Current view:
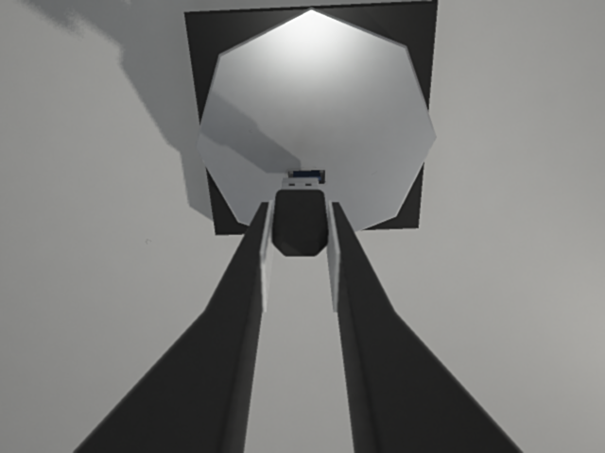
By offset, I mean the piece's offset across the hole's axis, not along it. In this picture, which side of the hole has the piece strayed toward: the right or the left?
It has strayed toward the left.
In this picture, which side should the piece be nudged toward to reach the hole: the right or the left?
It should be nudged toward the right.
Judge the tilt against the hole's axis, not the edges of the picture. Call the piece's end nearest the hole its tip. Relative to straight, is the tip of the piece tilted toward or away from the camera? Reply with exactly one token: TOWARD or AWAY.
TOWARD
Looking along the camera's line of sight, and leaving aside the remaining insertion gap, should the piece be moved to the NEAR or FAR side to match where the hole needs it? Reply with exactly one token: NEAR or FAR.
NEAR
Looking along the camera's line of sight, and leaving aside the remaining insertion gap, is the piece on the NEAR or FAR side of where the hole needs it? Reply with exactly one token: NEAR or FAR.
FAR
